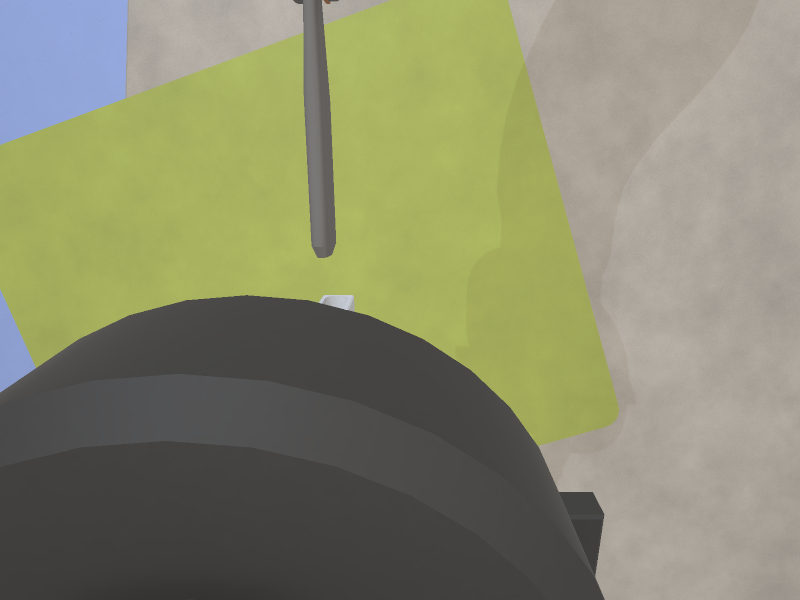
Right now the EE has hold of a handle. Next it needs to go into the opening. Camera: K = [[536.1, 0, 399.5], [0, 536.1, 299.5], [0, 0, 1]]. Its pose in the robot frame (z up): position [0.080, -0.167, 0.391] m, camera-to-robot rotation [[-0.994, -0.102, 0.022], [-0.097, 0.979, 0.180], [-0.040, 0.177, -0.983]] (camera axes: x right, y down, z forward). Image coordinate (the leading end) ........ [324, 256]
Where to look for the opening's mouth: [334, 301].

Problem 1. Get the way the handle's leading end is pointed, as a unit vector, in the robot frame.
[-0.11, 0.99, -0.04]
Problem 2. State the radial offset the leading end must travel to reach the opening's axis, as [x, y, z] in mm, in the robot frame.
[-8.9, 0.6, 34.7]
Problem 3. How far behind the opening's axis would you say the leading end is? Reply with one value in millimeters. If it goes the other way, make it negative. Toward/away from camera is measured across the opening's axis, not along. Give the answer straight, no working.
35.7
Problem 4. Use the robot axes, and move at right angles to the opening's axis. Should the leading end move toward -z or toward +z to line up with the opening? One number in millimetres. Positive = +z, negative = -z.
34.7
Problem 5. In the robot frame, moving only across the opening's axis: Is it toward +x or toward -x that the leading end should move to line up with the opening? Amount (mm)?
-x, 8.9 mm
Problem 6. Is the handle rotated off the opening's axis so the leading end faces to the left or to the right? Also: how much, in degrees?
Right, 1°
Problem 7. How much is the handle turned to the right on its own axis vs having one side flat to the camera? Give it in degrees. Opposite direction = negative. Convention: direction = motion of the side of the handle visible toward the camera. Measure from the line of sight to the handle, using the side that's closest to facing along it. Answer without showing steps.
-17
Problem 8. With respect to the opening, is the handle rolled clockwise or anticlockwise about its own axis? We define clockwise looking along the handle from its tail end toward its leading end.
Clockwise
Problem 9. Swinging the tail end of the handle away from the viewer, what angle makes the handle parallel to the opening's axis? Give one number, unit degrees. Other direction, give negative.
-1
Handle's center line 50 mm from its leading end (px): [317, 100]
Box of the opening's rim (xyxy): [320, 295, 348, 308]
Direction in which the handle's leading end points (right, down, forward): [0.02, 0.98, 0.21]
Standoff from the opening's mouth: 7.8 mm
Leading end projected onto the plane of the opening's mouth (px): [325, 278]
